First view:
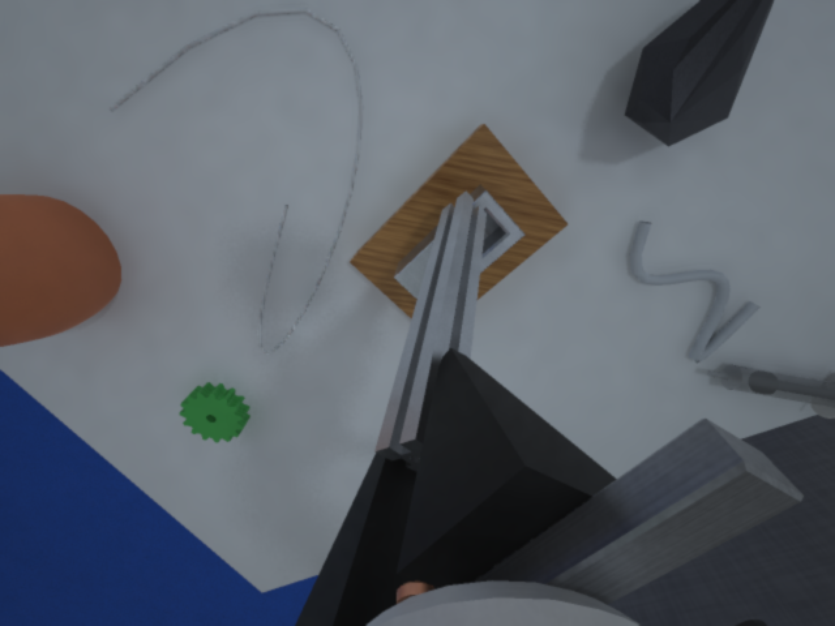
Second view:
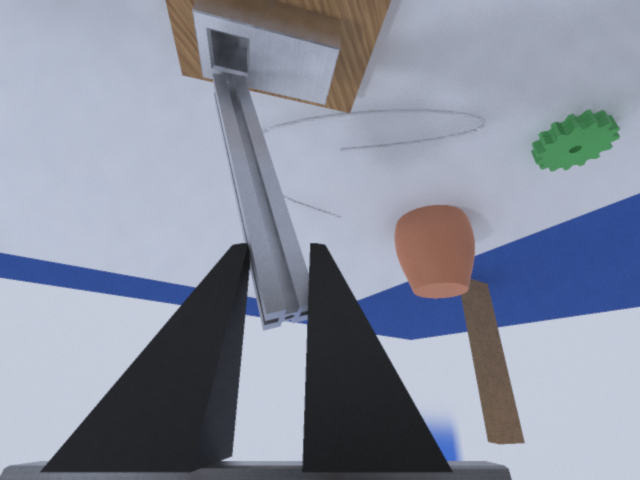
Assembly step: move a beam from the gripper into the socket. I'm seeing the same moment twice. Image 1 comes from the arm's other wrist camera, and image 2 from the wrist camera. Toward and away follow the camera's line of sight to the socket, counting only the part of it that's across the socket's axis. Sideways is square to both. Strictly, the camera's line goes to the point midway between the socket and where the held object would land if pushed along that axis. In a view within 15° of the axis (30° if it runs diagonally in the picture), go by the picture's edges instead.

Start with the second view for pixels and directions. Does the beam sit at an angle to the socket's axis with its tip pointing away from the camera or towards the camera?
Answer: Away
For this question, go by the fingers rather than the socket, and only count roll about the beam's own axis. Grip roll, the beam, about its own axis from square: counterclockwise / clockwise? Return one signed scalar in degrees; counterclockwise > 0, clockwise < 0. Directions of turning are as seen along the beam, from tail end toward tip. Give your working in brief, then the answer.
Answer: Across its tip, its midline runs from (213, 88) to (244, 90)
Square in the fingers, that would run from (214, 92) to (243, 86)
So it's rolled about 13° clockwise
Answer: -13
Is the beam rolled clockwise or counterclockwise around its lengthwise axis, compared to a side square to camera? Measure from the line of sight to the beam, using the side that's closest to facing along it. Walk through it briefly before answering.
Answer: Across its tip, its midline runs from (213, 88) to (244, 90)
Square to the camera, that would run from (214, 91) to (243, 87)
So it's rolled about 12° clockwise
Answer: Clockwise
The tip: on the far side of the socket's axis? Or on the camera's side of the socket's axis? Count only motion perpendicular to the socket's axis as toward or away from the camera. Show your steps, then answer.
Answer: The second view: tip at (229, 89), socket at (229, 54)
The first view: tip at (464, 211), socket at (484, 233)
Let g be the gap along the axis, d the offset away from the second view's camera, and s the offset to the right in the second view
s ≈ 4.6 mm
In the second view it looks 14.4 mm out along the axis: 0.56 g + 0.83 d - 0.02 s = 14.4
In the first view it looks -13.8 mm out along the axis: 0.27 g - 0.96 d - 0.06 s = -13.8
Solving: g = 3.5 mm, d = 15.1 mm
Answer: Far side
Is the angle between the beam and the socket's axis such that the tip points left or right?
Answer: Left
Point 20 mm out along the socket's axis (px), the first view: (489, 244)
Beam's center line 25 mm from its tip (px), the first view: (458, 240)
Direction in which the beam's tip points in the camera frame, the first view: [0.19, -0.68, 0.71]
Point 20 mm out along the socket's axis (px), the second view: (220, 81)
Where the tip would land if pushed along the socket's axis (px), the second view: (230, 85)
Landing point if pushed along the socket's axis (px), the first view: (463, 210)
